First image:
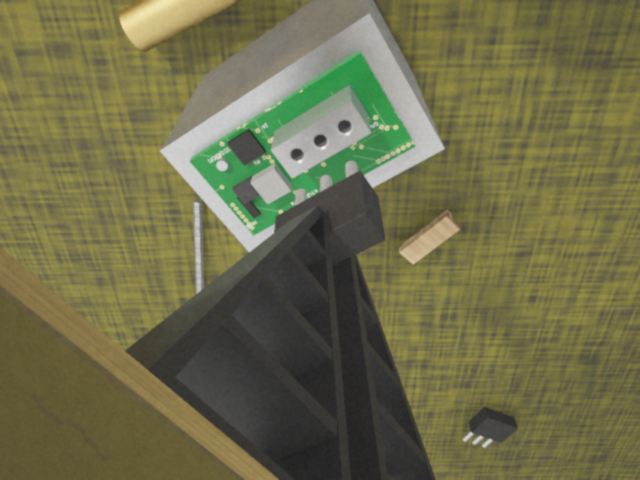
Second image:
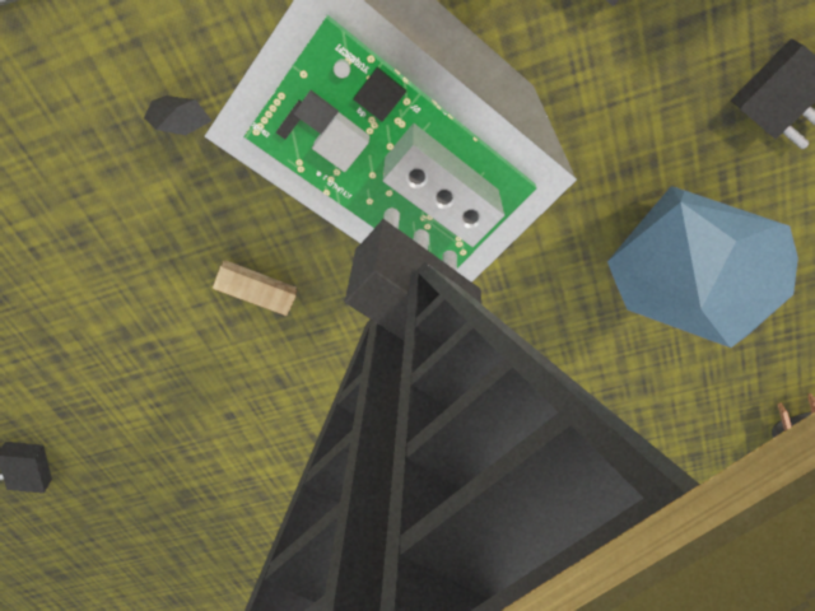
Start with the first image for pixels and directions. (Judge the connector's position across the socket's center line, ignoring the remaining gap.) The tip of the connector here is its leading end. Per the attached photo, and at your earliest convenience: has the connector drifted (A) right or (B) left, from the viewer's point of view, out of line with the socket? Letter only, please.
A
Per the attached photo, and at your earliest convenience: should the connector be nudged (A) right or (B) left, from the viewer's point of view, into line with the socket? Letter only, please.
B
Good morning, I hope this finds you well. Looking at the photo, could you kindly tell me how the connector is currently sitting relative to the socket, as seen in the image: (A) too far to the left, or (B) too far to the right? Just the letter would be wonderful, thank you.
B
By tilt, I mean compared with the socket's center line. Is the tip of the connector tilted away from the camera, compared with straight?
No
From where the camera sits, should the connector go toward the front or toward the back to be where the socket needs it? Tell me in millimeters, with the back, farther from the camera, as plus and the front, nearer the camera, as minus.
-6.1 mm
